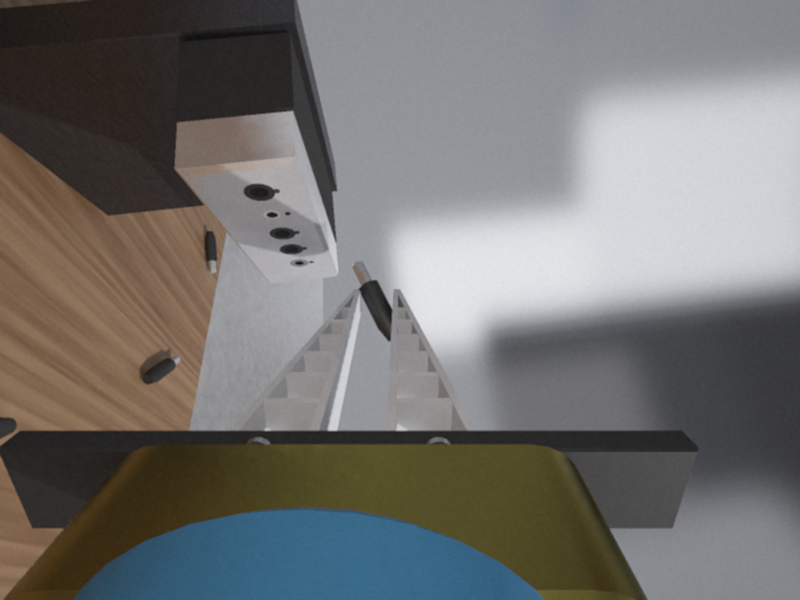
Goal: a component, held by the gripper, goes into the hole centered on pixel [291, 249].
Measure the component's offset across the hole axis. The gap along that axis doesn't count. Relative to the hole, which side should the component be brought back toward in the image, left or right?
Left

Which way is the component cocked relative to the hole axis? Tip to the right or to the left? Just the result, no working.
Left

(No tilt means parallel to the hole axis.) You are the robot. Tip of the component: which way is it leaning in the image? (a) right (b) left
b
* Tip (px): (356, 263)
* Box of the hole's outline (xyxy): [284, 246, 298, 252]
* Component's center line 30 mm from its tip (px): (387, 324)
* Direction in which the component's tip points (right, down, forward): [-0.45, -0.87, 0.21]
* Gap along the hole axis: 10.2 mm
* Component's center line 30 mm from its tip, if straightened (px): (363, 330)
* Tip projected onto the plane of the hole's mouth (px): (354, 242)
